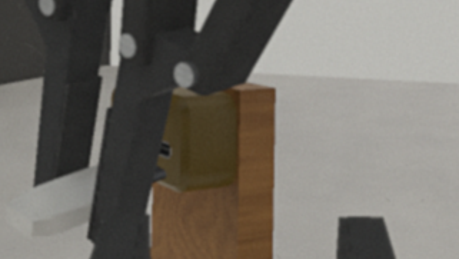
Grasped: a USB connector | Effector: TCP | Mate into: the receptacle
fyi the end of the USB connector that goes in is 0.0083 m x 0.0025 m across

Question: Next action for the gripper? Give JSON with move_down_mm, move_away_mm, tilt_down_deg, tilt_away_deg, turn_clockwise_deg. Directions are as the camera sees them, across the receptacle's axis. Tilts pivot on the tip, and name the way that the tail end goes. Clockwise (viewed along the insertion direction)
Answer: {"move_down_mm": -4.5, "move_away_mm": 12.2, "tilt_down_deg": -11, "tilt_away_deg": 17, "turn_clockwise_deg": -19}

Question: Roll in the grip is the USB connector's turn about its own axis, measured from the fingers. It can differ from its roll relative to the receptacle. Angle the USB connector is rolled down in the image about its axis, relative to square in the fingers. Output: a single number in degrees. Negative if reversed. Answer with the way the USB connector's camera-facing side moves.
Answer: 0

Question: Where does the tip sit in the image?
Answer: (154, 168)

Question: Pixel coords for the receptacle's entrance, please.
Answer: (162, 148)

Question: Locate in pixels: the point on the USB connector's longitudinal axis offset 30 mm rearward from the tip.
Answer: (53, 207)

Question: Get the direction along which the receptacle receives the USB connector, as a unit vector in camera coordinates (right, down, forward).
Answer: [0.84, 0.01, 0.54]

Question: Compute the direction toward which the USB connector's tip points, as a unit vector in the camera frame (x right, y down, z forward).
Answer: [0.61, -0.11, 0.78]

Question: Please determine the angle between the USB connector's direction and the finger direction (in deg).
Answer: 90°

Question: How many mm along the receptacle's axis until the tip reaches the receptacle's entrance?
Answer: 8.5 mm

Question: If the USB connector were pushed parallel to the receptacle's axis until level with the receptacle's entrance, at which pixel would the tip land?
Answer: (186, 164)

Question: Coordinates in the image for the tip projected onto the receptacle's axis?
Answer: (131, 151)
